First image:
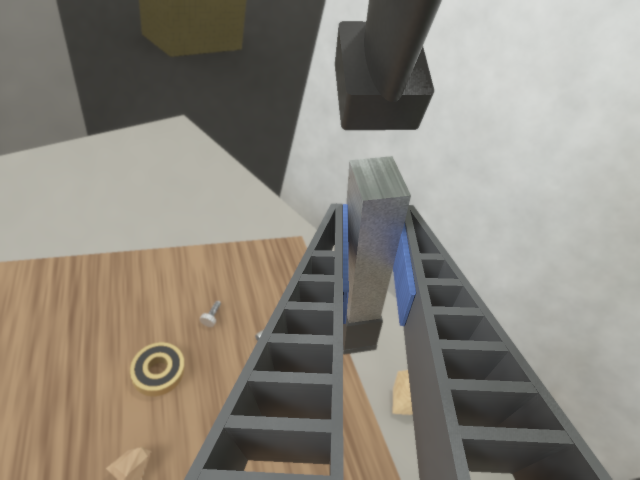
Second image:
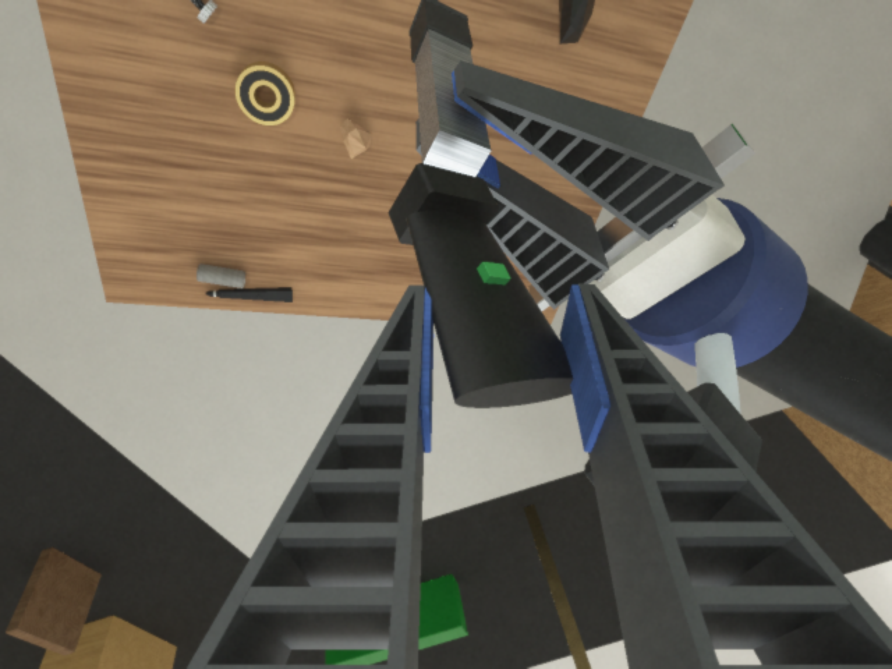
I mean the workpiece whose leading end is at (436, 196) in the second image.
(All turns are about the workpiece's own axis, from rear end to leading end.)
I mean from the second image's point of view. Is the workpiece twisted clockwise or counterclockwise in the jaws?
Clockwise
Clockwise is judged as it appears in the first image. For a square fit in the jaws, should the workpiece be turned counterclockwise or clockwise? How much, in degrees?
Counterclockwise, 32°
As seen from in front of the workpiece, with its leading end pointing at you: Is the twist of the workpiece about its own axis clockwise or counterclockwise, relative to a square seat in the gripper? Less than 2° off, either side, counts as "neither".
Counterclockwise
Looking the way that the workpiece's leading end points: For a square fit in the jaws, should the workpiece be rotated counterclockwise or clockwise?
Counterclockwise
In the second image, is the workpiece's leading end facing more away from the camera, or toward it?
Away
